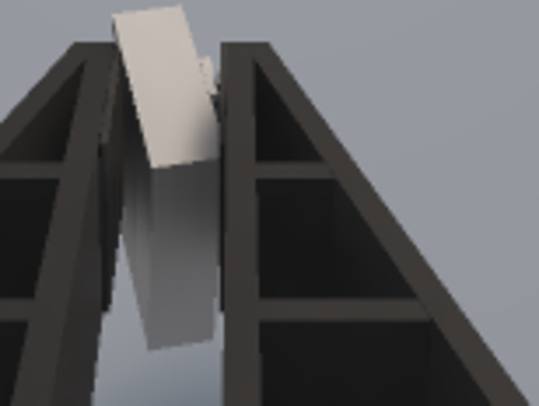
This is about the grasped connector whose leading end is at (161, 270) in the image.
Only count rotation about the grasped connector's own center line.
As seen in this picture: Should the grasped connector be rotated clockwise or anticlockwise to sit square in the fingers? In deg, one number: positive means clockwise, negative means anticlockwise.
14
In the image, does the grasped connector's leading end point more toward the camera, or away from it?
Away
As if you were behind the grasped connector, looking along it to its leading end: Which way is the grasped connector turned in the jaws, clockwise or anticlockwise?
Anticlockwise
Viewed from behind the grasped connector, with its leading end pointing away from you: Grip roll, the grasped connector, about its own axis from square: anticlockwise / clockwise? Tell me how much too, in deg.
Anticlockwise, 14°
